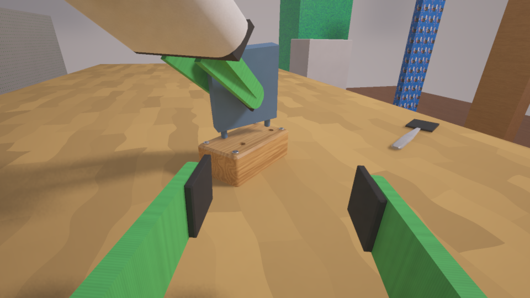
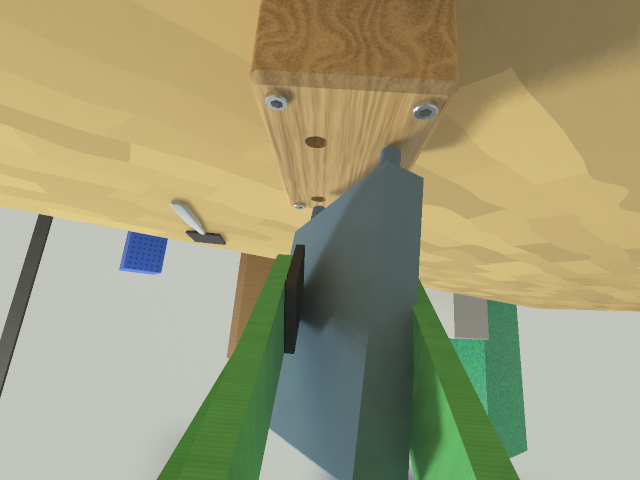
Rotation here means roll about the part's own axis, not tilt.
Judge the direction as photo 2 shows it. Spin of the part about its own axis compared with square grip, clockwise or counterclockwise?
clockwise

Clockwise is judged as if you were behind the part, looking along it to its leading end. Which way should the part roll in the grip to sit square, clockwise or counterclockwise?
counterclockwise

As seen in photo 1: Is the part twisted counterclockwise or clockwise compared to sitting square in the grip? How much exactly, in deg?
clockwise, 26°
